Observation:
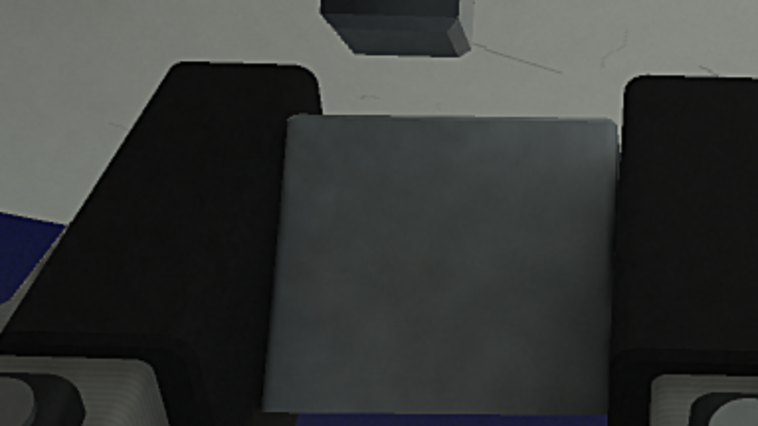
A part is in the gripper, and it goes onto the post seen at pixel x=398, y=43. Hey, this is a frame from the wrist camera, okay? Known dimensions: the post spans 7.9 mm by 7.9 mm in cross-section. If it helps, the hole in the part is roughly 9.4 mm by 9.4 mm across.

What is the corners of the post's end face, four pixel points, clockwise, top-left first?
(333, 28), (446, 32), (458, 57), (354, 54)
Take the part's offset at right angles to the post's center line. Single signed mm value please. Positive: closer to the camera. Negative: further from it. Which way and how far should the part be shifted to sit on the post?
21
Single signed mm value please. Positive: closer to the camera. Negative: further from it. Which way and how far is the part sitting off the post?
-21
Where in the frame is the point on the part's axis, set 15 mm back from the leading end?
(463, 339)
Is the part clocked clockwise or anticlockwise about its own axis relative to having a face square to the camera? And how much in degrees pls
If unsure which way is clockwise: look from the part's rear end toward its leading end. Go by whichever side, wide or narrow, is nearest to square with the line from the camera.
Anticlockwise, 8°
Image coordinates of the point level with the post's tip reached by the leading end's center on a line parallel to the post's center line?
(474, 111)
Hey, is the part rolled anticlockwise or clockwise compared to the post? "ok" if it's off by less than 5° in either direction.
ok
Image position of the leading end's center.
(473, 139)
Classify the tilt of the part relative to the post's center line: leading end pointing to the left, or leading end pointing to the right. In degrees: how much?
Left, 1°
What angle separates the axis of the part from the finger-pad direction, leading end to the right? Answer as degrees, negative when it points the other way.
-1
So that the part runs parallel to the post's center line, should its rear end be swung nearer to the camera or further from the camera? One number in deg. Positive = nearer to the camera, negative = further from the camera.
1
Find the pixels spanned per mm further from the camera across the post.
3.9
